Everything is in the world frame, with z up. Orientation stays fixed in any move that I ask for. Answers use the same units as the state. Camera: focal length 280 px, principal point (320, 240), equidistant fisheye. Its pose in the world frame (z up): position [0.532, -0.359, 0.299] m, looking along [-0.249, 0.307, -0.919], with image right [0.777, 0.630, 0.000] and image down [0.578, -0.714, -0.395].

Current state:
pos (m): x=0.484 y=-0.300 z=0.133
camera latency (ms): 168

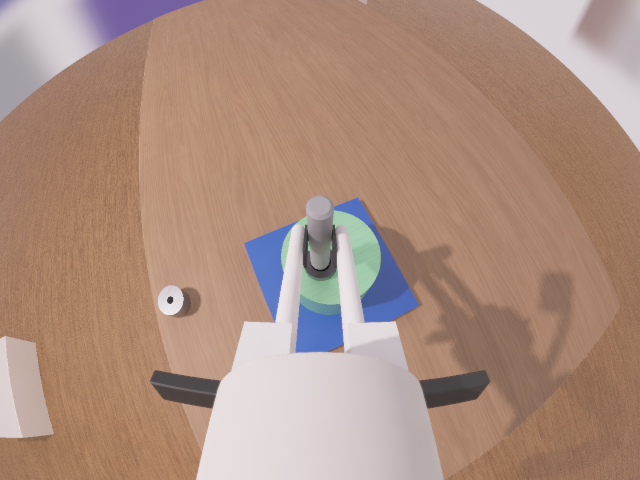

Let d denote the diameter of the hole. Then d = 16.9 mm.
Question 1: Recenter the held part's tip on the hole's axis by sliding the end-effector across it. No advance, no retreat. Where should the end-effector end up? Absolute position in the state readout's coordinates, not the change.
x=0.484 y=-0.299 z=0.133

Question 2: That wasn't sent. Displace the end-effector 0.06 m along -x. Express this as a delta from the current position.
x=-0.060 y=0.000 z=0.000
